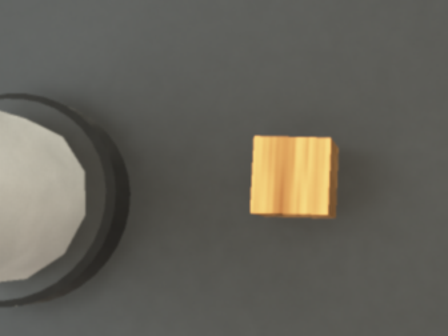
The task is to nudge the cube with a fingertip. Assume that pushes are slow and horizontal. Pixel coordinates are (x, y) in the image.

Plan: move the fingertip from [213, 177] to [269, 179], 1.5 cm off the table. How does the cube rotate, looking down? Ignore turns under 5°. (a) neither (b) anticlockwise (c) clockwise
a
